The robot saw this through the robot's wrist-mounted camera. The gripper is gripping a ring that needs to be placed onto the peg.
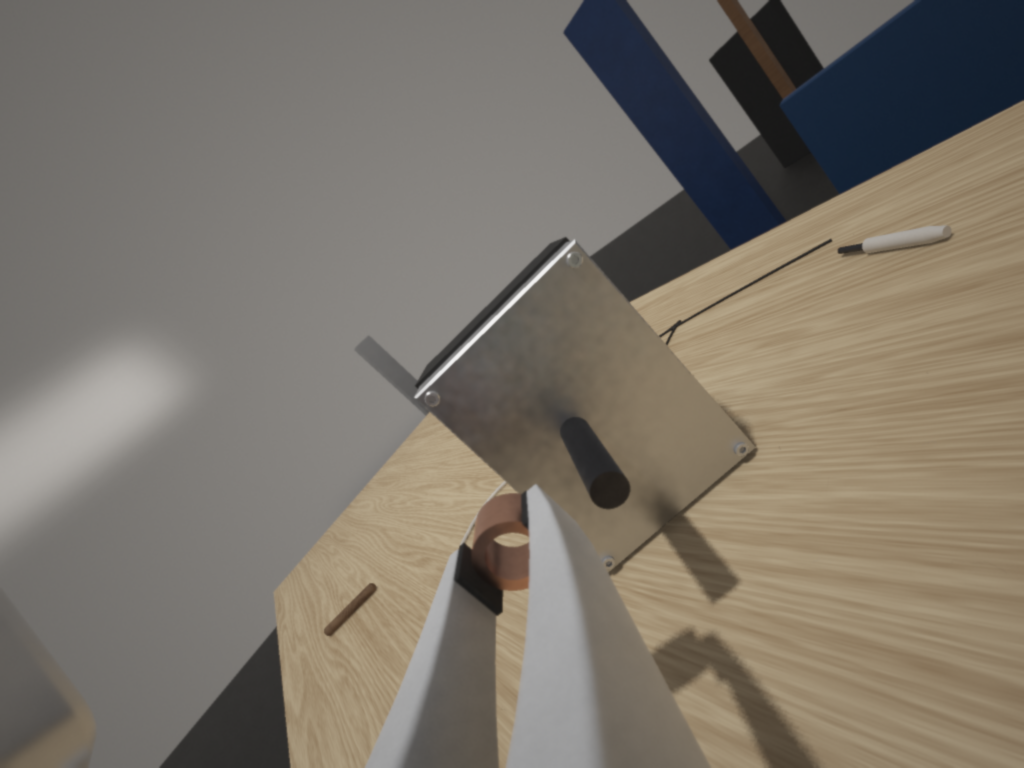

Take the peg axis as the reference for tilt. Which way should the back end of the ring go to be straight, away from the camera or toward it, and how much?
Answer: Toward the camera, 2 degrees.

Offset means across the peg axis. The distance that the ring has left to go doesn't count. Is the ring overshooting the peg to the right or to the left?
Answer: left

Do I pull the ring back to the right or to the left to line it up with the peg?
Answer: right
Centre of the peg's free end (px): [610, 490]
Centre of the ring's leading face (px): [512, 525]
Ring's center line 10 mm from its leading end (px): [512, 546]
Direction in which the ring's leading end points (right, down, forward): [0.00, -0.30, 0.95]
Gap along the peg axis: 3 mm
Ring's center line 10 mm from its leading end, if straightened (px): [515, 544]
